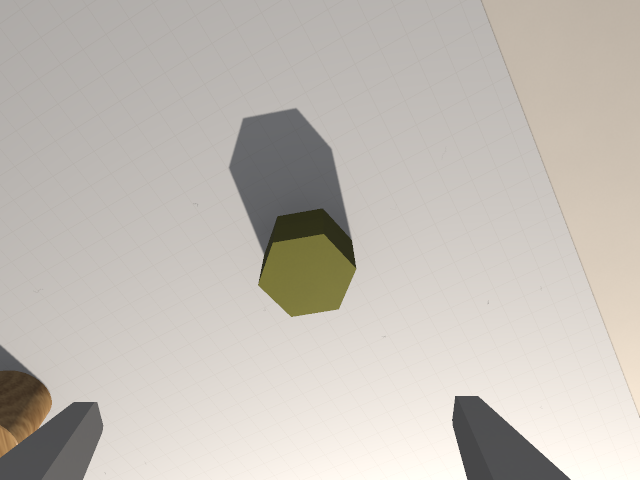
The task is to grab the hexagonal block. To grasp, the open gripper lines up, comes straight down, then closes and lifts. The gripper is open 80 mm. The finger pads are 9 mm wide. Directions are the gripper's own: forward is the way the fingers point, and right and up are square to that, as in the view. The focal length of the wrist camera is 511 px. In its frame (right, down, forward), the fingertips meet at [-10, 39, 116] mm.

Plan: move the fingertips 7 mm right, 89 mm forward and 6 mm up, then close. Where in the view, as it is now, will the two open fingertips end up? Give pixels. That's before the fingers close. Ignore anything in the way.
[205, 230] and [416, 227]

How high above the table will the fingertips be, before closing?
29 mm

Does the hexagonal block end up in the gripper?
No.
